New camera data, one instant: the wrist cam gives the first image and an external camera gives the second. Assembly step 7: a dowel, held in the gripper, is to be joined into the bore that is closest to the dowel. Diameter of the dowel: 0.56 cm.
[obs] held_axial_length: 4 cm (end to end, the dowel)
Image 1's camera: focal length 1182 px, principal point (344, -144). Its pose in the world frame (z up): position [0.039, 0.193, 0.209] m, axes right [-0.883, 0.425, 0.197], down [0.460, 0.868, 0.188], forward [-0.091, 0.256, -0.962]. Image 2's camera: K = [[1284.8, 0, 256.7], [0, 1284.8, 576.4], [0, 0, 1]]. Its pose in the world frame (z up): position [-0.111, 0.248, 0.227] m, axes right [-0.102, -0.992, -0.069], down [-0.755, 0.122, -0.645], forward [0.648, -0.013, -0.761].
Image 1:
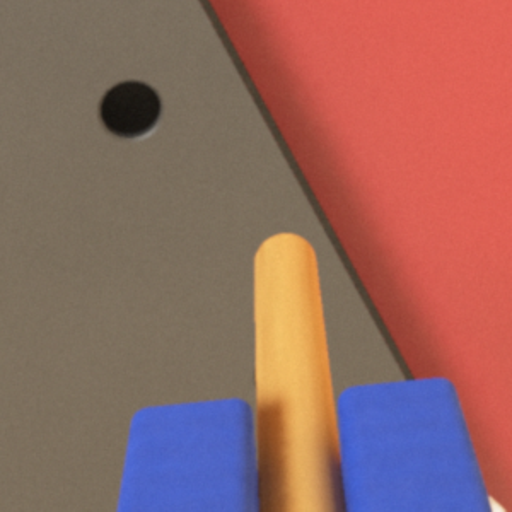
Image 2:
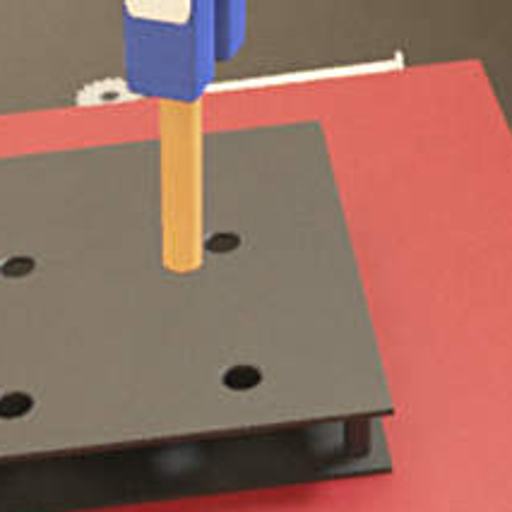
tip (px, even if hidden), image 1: (285, 258)
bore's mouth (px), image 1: (130, 111)
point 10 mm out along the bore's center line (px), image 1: (133, 147)
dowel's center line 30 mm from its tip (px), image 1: (299, 468)
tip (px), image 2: (182, 265)
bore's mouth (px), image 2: (241, 376)
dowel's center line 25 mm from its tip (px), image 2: (180, 105)
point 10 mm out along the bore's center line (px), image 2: (236, 331)
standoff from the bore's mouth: 32 mm
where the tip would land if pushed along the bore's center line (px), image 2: (204, 424)
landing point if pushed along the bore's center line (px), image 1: (244, 117)
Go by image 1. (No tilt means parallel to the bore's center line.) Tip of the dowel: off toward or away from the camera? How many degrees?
Away, 4°
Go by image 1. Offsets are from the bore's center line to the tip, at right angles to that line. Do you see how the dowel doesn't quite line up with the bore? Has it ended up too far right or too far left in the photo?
It's ended up too far right.
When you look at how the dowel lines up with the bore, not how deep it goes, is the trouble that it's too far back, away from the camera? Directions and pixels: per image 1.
Yes
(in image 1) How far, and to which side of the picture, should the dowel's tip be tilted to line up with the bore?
6° to the left
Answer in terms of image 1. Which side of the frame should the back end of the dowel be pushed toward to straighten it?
Right
